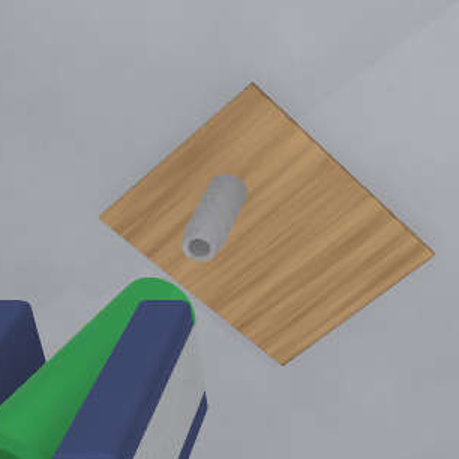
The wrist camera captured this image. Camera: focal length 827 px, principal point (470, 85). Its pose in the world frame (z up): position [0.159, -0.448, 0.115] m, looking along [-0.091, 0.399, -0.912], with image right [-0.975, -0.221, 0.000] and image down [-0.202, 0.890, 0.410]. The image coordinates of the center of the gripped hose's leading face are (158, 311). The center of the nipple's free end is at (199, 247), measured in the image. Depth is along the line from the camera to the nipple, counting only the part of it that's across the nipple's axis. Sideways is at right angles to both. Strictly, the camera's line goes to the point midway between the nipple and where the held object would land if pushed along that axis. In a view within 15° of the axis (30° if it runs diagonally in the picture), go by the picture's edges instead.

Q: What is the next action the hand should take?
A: Tilt the gripped hose's rear end 12° to the right, pivoting on its leading end. Move the gripped hose 1 mm to the right and 3 mm nearer to the camera. Then slide it straight on.

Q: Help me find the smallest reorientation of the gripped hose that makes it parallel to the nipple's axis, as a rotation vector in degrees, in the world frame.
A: [-4, -11, 0]

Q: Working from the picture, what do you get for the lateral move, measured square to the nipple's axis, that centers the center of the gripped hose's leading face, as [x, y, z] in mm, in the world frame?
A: [-2.0, -2.6, 0.0]

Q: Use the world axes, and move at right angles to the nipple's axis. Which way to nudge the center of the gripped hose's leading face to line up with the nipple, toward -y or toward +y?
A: -y

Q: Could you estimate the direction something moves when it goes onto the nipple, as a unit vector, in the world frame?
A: [0.00, 0.00, -1.00]

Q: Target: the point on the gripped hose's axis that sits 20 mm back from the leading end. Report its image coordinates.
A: (92, 381)

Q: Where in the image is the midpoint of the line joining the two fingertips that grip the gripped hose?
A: (98, 356)

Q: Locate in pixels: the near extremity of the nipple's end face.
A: (205, 235)

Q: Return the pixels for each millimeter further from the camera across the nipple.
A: 4.1

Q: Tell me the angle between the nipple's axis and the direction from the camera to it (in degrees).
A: 39

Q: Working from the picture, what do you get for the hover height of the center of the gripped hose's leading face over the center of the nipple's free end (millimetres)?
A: 17

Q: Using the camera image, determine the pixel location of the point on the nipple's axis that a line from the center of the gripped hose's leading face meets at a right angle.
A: (171, 302)

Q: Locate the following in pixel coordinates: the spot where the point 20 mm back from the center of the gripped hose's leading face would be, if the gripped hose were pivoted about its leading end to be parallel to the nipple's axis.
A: (115, 393)

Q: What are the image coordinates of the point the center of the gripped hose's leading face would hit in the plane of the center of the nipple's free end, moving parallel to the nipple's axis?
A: (187, 256)
